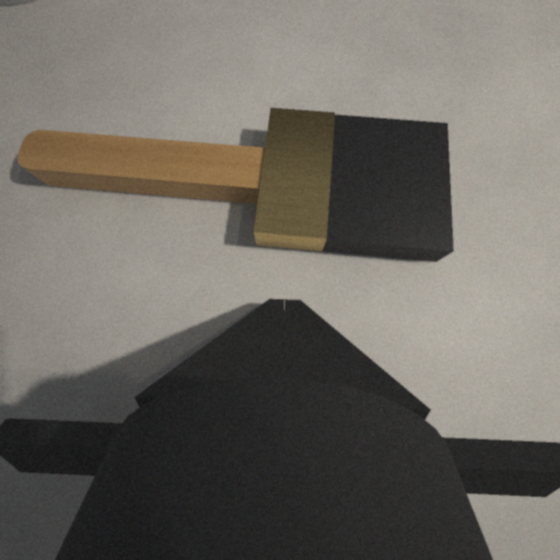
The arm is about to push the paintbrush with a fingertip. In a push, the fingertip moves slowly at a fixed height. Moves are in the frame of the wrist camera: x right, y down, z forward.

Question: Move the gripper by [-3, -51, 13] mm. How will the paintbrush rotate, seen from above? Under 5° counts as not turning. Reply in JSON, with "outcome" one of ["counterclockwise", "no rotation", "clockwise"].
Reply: {"outcome": "no rotation"}
